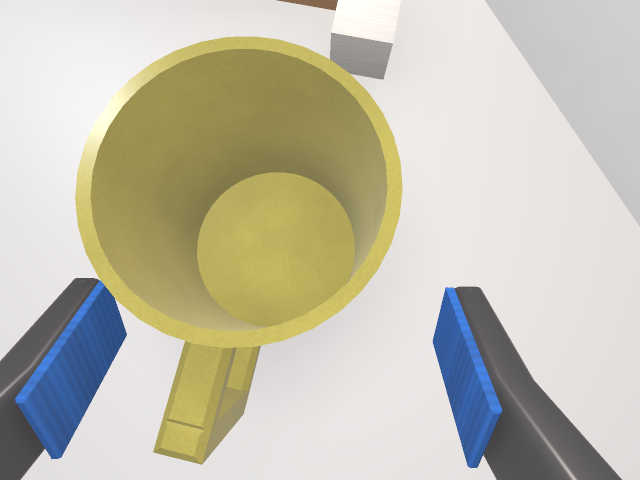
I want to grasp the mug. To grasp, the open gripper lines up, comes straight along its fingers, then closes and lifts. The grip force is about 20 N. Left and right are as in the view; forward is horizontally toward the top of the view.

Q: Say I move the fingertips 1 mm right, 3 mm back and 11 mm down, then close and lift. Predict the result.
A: It's held firmly, and lifts cleanly.

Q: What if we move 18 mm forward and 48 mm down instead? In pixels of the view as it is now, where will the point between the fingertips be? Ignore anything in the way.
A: [291, 267]

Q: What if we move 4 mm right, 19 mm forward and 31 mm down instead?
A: [299, 255]

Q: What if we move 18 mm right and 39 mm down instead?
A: [340, 314]

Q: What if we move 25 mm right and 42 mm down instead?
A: [361, 314]

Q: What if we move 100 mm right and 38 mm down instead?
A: [579, 313]

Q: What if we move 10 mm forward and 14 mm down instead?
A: [283, 278]

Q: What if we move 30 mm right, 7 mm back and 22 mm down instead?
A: [383, 336]

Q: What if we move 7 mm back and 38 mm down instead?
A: [288, 336]
